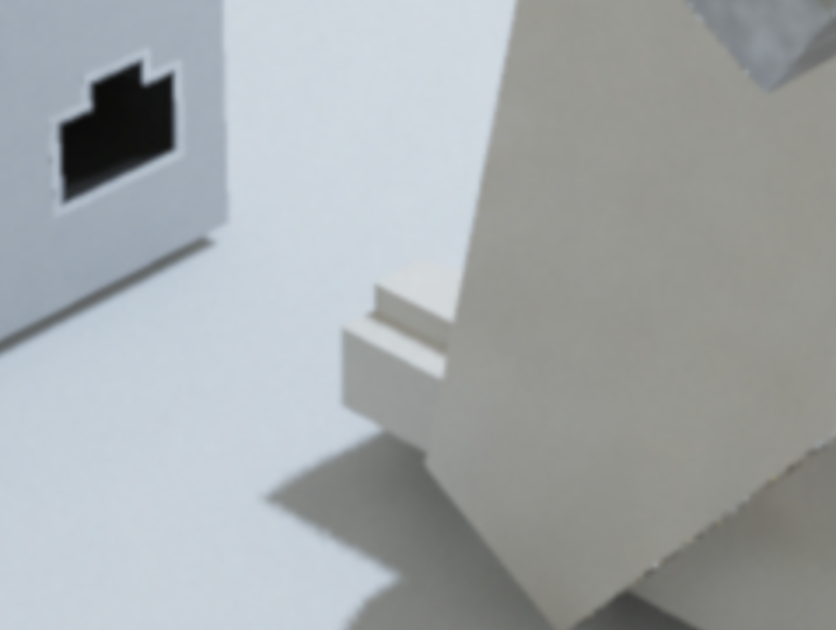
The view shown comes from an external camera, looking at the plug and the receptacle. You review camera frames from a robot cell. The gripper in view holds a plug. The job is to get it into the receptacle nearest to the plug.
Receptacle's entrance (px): (118, 137)
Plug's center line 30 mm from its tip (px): (722, 501)
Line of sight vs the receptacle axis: 49 deg
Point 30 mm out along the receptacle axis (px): (407, 273)
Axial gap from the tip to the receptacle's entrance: 29.1 mm
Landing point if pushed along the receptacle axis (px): (119, 199)
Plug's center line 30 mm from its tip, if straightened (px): (728, 497)
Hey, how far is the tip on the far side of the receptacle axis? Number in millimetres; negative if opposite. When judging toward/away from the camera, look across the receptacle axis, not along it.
3.4
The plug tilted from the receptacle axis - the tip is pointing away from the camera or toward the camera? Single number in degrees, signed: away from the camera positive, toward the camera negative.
1
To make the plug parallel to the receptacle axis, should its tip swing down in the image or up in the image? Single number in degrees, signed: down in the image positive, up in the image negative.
1
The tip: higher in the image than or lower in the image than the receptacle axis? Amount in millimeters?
Lower, 4.3 mm
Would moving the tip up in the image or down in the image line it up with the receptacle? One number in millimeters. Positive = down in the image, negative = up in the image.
-4.3
